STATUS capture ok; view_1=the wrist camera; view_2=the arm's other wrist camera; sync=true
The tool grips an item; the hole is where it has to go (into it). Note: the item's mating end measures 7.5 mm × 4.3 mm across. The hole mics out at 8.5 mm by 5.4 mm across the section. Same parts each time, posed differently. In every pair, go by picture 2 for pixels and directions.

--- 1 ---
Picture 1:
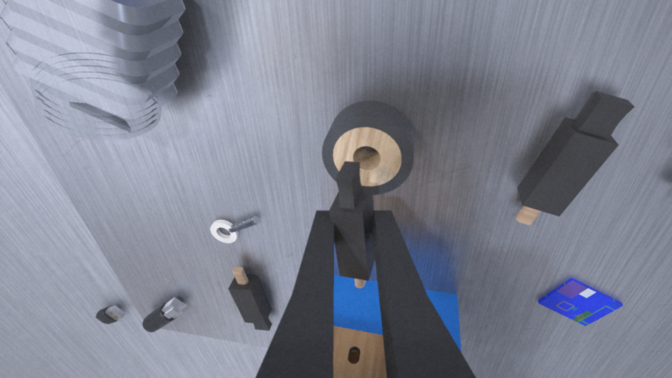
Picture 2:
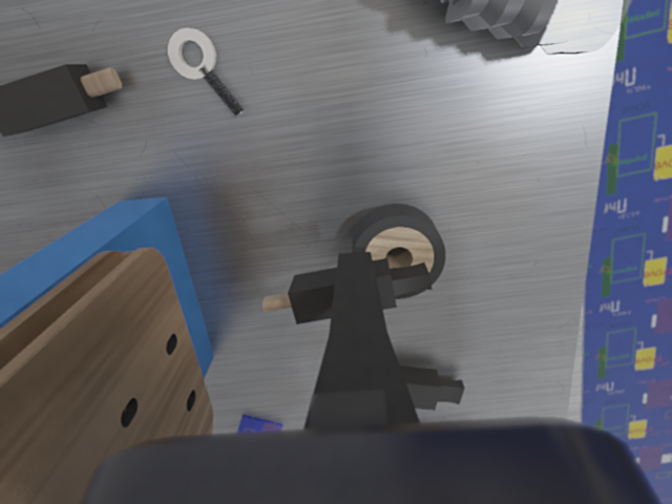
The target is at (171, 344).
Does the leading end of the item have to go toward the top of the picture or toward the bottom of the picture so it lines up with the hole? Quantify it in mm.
down, 11.7 mm
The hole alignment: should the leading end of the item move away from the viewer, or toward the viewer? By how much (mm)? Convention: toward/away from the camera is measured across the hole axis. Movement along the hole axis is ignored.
toward, 15.3 mm
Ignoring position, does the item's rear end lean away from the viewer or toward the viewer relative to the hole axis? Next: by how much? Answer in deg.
toward, 4°
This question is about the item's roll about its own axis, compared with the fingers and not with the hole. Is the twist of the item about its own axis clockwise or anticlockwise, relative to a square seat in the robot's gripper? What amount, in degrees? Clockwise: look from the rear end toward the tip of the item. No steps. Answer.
clockwise, 18°
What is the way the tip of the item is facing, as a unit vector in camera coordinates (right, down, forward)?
[-0.98, 0.19, 0.11]

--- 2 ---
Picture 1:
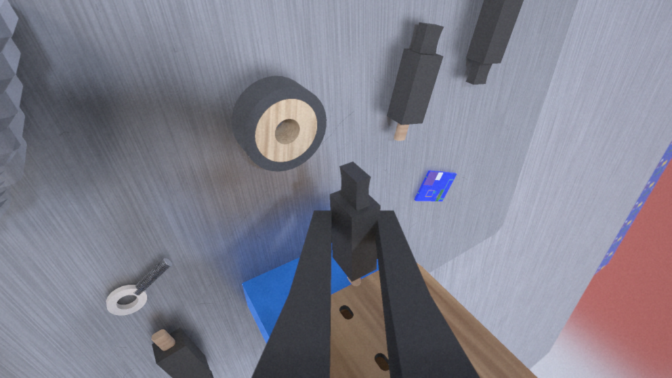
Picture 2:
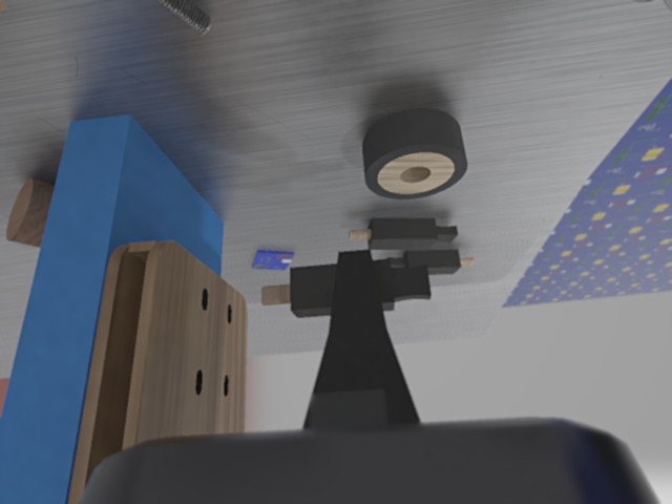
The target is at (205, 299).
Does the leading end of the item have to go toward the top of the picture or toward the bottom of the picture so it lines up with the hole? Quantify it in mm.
up, 0.5 mm
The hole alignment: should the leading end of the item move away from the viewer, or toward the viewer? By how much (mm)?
toward, 4.5 mm
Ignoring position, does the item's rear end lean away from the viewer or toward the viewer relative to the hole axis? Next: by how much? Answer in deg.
toward, 1°
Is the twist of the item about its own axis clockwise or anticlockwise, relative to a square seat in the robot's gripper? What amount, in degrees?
anticlockwise, 31°
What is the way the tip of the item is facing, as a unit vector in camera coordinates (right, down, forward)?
[-0.99, 0.09, 0.09]
